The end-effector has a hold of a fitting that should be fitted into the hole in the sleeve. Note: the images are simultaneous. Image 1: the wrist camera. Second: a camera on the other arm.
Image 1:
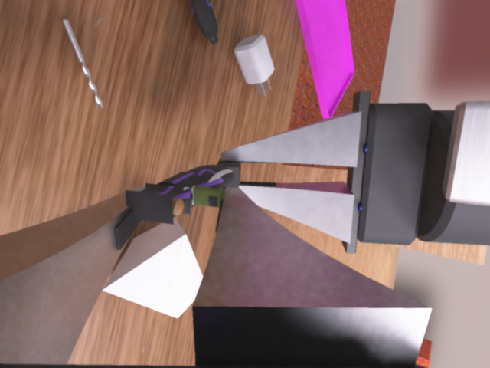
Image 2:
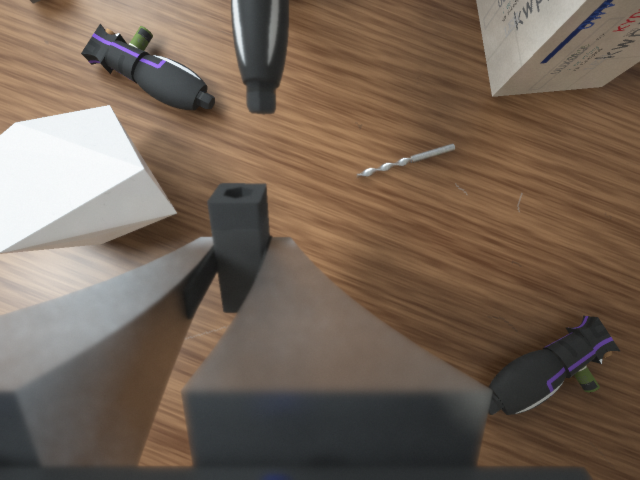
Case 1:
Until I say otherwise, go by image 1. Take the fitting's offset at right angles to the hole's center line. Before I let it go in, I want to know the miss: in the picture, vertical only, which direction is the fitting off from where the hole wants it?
Up

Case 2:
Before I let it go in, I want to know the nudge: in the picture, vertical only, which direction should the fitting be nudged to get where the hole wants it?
Down

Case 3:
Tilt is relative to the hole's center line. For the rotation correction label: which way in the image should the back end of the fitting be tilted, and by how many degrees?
Right, 17°

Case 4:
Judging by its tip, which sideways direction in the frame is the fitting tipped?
Right

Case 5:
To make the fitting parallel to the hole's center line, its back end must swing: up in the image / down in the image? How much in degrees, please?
Down, 1 degree

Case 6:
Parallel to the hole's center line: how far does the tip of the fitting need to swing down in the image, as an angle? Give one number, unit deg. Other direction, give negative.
-1
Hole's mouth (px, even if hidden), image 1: (226, 178)
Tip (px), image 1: (226, 172)
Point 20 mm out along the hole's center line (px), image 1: (223, 186)
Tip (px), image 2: (261, 112)
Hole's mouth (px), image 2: (238, 192)
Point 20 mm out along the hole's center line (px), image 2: (230, 115)
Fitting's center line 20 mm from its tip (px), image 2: (260, 20)
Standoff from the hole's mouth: 20.8 mm
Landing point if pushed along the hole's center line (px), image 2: (267, 194)
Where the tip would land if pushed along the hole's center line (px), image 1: (229, 164)
